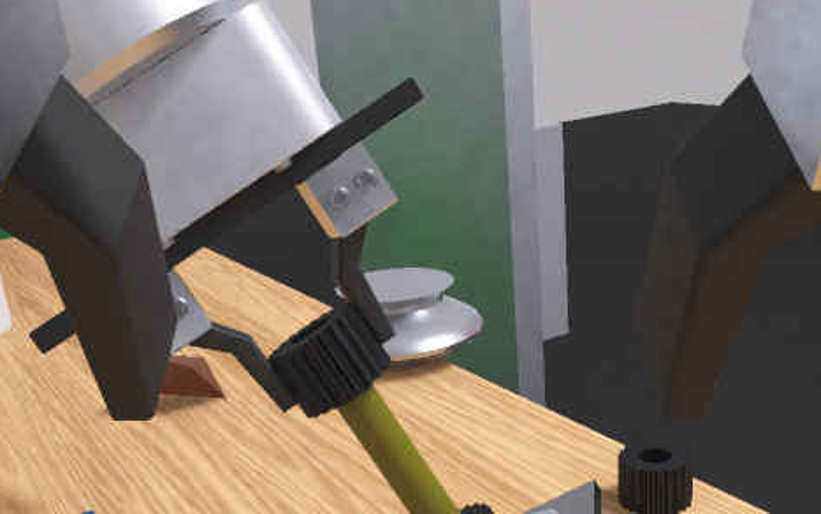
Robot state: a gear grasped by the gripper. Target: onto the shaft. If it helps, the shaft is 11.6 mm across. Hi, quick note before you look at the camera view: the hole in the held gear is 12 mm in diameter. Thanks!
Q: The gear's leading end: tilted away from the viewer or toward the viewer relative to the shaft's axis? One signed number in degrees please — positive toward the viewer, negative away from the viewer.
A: 0
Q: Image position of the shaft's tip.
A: (353, 394)
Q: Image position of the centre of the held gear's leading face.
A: (349, 387)
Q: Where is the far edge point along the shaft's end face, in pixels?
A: (350, 390)
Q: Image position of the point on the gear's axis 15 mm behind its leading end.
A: (316, 341)
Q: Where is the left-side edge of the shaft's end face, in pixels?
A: (335, 407)
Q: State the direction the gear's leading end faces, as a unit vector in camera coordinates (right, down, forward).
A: [0.54, 0.80, 0.26]
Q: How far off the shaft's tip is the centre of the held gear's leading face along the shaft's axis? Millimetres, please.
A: 2.1 mm
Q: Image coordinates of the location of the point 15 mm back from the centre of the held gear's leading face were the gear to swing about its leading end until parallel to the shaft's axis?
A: (317, 341)
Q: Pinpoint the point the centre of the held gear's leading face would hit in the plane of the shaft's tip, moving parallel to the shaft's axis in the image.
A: (353, 394)
